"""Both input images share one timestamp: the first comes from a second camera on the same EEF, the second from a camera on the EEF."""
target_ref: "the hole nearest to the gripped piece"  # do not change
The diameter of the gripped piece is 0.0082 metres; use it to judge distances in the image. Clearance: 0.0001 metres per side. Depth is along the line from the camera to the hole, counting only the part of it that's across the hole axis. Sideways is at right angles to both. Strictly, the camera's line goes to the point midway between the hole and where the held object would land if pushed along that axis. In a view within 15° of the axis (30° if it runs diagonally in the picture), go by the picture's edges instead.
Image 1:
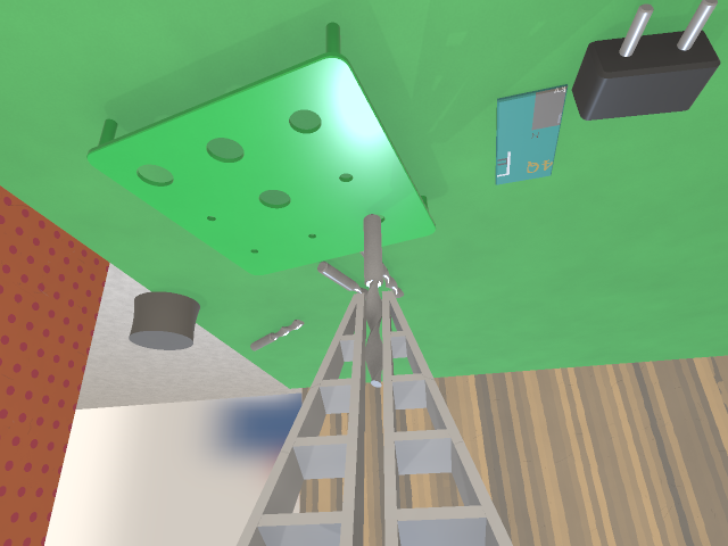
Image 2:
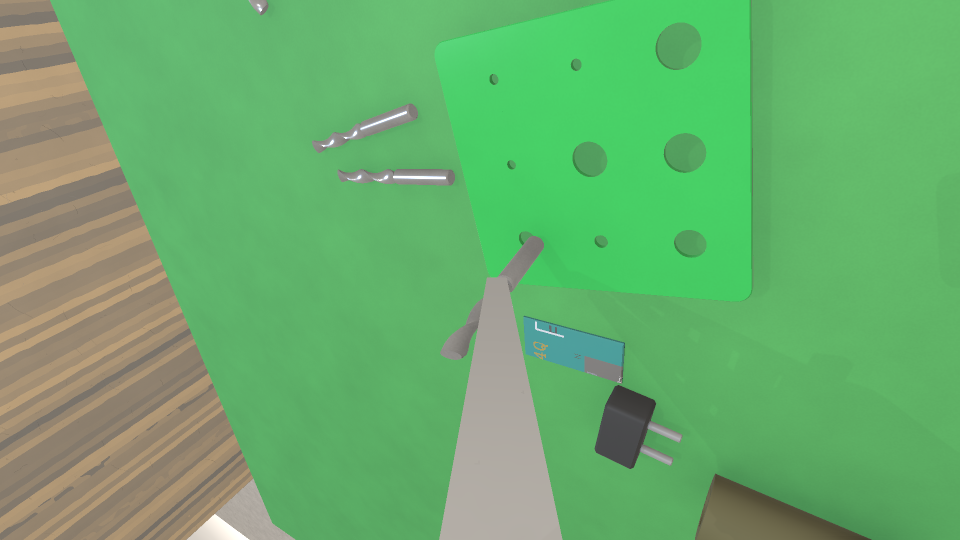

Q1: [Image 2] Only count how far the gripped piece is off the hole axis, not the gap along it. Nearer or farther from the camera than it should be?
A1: nearer

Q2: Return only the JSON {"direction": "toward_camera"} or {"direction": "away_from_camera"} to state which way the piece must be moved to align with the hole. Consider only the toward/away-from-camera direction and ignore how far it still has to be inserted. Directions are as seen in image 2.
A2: {"direction": "away_from_camera"}

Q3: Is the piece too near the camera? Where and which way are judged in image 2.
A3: Yes

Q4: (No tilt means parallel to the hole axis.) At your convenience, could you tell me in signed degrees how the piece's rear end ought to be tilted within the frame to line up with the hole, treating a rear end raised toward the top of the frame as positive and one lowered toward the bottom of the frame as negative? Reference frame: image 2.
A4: +4°

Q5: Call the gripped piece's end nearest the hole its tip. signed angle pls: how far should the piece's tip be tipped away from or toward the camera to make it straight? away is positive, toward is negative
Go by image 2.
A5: -4°

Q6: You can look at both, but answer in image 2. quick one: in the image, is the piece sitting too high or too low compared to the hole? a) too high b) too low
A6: b

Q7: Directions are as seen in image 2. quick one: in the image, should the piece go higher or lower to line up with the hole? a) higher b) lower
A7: a

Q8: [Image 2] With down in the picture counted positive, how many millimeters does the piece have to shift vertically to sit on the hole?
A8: -4.1 mm
